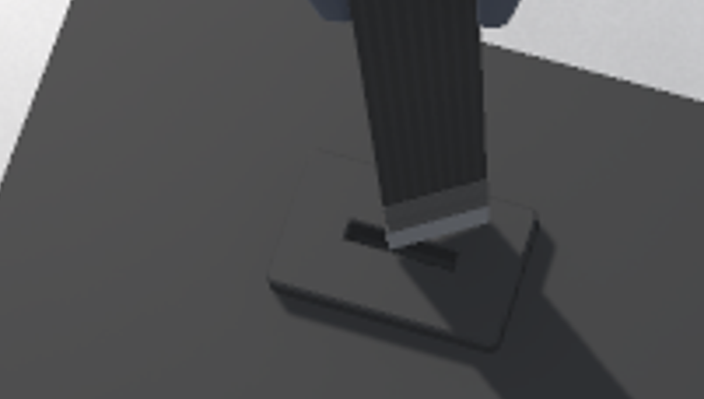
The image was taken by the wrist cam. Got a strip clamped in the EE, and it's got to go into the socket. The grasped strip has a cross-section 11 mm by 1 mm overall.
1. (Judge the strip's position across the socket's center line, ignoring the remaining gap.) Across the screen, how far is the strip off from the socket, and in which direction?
4 mm to the right
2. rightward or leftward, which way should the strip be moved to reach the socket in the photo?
leftward
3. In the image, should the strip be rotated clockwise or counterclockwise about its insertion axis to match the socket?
clockwise
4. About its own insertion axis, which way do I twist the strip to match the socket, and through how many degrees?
Clockwise, through 34 degrees.
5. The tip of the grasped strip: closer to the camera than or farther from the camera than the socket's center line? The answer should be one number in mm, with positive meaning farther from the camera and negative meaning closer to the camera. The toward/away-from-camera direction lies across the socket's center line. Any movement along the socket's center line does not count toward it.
0
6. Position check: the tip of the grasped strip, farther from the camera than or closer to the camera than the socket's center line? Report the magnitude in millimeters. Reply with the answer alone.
0 mm
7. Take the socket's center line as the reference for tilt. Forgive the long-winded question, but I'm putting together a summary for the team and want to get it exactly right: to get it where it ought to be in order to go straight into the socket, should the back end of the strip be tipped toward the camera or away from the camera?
Toward
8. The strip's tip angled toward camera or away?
toward
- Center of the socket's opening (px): [401, 244]
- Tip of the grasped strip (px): [438, 231]
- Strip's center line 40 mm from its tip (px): [418, 39]
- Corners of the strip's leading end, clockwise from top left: [387, 241], [486, 213], [489, 222], [390, 249]
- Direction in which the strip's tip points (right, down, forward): [-0.01, 0.25, 0.97]
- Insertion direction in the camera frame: [0.03, 0.20, 0.98]
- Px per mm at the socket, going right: 9.3
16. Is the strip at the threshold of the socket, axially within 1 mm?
Yes
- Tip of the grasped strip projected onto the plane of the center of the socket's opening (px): [439, 234]
